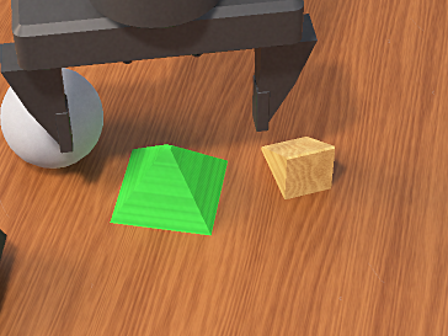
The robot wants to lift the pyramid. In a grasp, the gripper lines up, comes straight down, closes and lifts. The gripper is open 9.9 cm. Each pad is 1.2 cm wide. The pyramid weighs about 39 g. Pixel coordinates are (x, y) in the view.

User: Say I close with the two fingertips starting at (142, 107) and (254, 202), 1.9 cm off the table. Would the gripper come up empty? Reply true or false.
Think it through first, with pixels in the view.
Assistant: Way in: clear.
The fingers overlap it by 0.7 cm from their tips.
They meet a corner or a slope.
That's too steep for friction to hold.
Answer: true
